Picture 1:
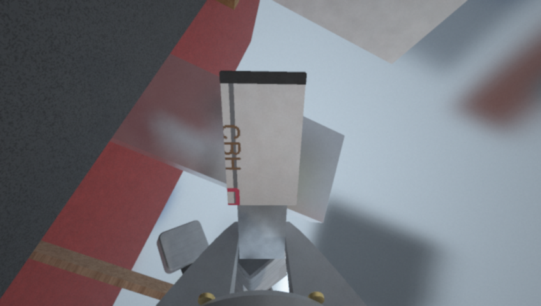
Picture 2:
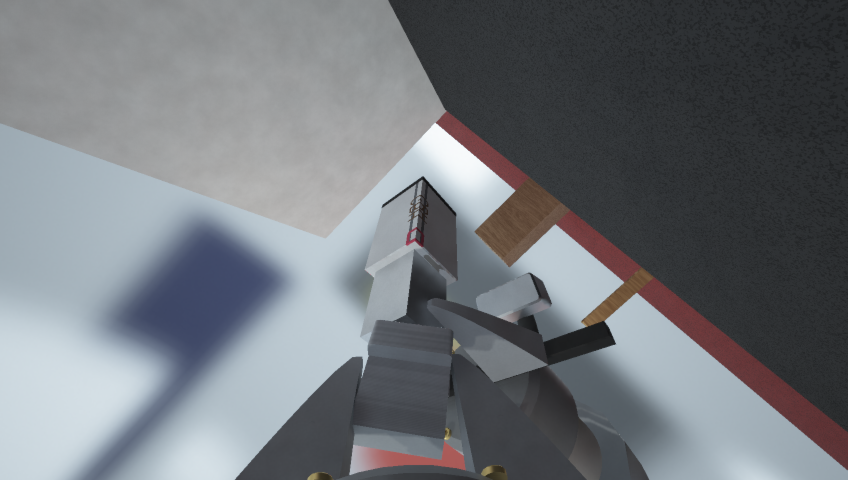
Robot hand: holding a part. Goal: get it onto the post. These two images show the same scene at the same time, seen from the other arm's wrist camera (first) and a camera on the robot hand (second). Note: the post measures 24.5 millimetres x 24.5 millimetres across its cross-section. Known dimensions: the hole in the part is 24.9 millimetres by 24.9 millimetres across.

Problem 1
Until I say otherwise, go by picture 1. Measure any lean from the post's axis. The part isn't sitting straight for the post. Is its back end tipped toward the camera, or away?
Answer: Away

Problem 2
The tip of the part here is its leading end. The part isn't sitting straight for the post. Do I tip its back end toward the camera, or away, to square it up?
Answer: Toward

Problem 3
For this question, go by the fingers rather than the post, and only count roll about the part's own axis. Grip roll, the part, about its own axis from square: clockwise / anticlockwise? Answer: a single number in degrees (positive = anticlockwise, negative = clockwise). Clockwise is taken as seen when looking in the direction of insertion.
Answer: 0

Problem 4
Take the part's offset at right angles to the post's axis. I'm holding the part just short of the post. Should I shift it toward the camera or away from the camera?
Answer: I should shift it away from the camera.

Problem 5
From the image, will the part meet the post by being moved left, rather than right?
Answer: No
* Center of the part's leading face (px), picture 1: (253, 248)
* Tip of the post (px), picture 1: (262, 242)
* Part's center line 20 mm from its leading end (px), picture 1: (255, 270)
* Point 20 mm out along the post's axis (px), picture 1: (261, 266)
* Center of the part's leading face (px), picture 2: (413, 347)
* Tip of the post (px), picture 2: (403, 342)
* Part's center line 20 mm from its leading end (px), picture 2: (404, 398)
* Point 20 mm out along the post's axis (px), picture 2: (397, 391)
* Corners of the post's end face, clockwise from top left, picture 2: (359, 337), (406, 314), (446, 346), (400, 365)
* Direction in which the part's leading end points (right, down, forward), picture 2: [0.14, -0.60, 0.79]
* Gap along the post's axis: 3.9 mm
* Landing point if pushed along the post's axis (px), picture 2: (414, 339)
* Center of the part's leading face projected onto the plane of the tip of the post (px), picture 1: (253, 243)
